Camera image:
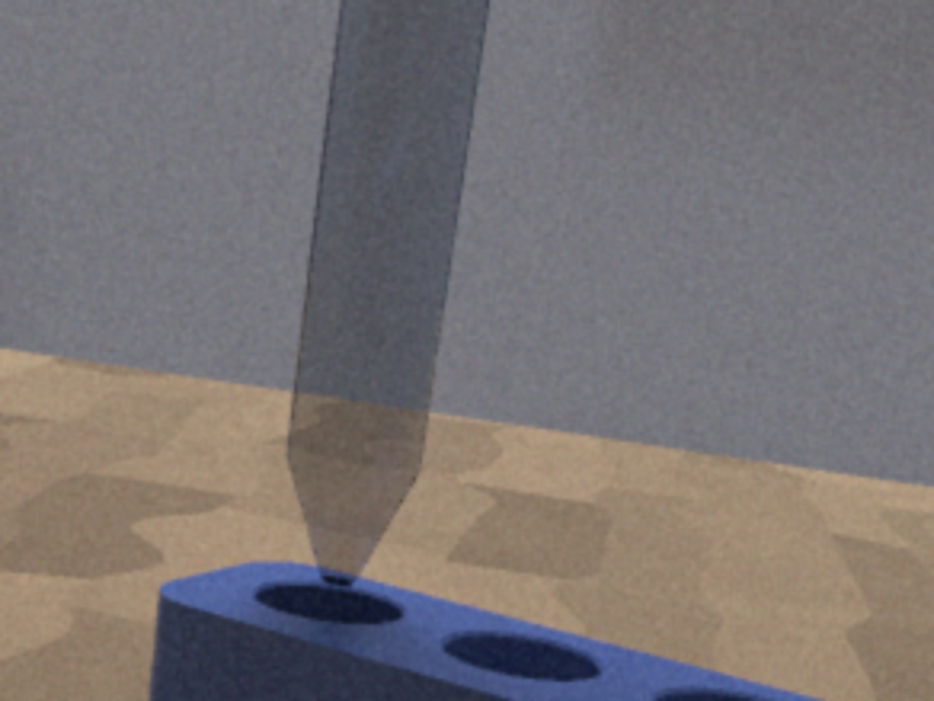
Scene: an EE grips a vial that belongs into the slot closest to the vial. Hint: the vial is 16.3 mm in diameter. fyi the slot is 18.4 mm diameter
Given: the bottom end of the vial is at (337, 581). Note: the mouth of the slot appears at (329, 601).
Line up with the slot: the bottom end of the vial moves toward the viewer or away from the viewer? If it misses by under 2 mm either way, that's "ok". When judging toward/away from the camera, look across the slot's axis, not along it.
ok
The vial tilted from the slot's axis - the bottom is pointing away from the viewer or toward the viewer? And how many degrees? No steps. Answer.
0°
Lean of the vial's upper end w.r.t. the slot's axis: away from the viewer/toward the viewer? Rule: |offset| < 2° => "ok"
ok
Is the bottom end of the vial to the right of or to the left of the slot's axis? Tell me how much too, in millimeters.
right, 0.6 mm
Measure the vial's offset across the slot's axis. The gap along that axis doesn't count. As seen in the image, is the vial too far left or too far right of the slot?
Too far right
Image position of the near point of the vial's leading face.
(336, 584)
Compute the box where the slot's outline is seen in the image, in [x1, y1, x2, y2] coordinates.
[255, 581, 403, 623]
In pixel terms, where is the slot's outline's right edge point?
(403, 611)
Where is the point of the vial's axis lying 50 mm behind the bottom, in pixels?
(394, 151)
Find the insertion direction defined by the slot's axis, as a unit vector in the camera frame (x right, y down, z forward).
[-0.12, 0.93, 0.34]
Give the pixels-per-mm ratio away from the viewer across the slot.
2.0
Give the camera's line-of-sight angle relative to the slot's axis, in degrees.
76°
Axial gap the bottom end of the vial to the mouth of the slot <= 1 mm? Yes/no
no
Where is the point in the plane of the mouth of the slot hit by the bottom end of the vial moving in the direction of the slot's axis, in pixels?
(334, 601)
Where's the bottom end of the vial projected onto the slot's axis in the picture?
(332, 580)
